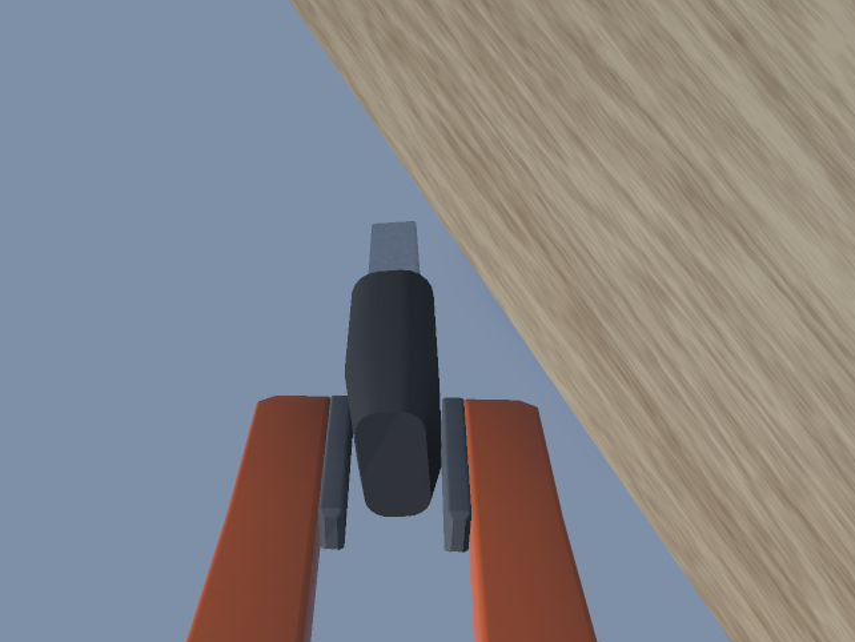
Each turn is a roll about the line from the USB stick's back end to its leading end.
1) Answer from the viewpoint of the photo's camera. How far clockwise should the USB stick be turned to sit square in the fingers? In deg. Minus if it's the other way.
6
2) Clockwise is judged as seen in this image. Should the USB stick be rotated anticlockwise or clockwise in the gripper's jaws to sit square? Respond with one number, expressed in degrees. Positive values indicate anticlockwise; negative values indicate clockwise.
-6
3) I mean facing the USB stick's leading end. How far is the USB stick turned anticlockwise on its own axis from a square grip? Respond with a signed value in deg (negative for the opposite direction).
-6
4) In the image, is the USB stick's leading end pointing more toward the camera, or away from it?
Away
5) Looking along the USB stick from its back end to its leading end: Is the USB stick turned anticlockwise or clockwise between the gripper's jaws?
Anticlockwise
